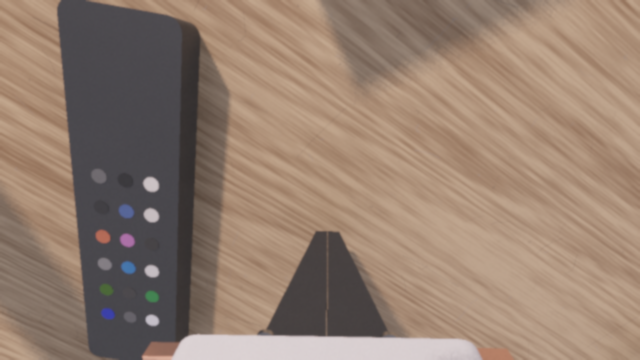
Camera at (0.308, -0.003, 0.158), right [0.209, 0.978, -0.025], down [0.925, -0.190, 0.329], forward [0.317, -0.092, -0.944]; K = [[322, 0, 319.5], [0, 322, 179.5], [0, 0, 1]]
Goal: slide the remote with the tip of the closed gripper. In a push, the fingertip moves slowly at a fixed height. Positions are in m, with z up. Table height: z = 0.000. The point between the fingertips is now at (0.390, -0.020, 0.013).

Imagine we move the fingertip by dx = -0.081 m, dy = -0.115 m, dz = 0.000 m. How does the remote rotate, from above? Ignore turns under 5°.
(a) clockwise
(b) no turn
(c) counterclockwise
c
